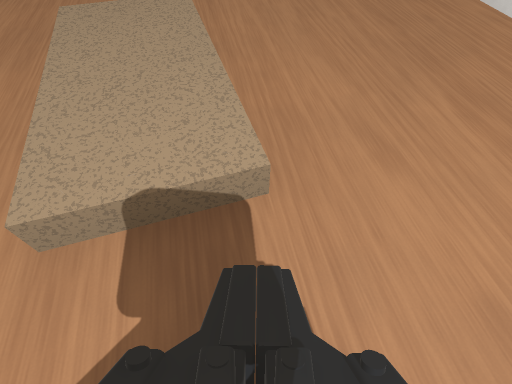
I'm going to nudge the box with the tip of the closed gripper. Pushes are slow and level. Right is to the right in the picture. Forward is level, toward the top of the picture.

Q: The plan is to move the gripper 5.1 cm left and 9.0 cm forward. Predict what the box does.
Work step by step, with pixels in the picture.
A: The push goes from (256, 293) to (159, 118).
In the picture, it goes mostly up.
The center of mass is at (139, 77). Projected to the push's height, it's at (137, 71).
The push's line passes through the center of mass.
Pushing up, through the center of mass, slides it with almost no turn.
Answer: It slides along with almost no turn.

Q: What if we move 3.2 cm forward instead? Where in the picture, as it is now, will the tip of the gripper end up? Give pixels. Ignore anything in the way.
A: (257, 212)

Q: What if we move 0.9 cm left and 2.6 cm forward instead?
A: (233, 225)

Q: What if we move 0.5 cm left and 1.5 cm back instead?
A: (239, 342)
